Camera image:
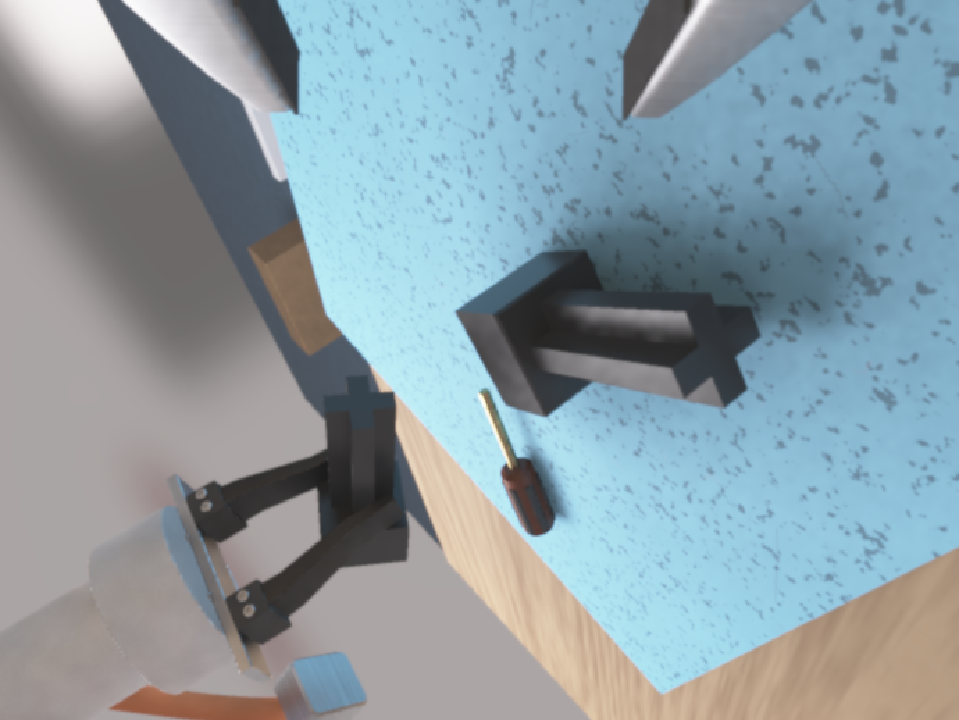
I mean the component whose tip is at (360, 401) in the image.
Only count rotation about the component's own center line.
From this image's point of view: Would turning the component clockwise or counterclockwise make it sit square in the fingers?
Counterclockwise
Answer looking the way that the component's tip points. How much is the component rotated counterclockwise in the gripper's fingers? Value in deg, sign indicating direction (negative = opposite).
20
